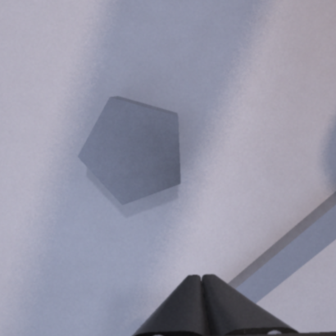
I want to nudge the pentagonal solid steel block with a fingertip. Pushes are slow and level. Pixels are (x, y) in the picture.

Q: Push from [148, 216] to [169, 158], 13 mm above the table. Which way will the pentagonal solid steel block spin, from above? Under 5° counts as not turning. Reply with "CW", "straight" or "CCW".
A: CCW
